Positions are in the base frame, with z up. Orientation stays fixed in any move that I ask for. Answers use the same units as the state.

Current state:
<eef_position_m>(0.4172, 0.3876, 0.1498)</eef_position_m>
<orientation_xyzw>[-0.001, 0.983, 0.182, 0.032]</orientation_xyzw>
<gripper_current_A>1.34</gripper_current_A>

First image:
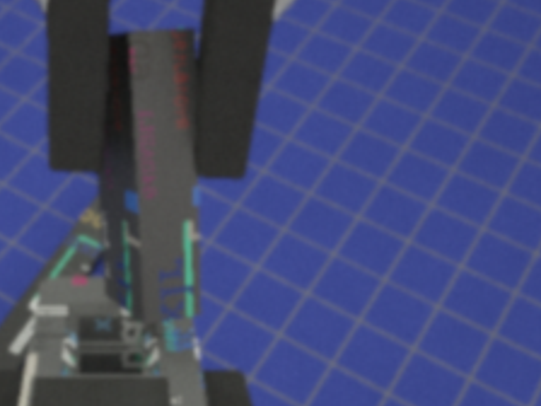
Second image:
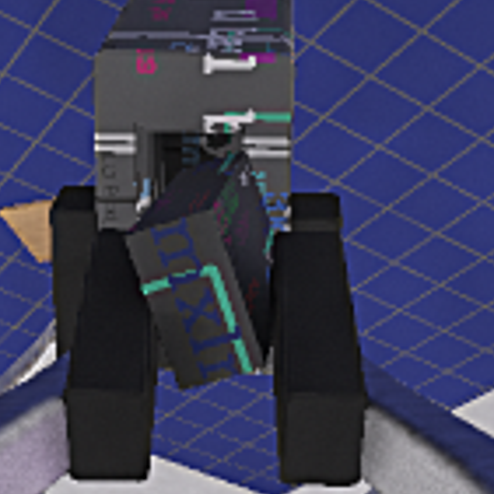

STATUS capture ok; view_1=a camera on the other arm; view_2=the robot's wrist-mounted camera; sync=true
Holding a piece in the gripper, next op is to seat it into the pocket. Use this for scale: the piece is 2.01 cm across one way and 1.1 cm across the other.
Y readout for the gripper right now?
0.3876 m
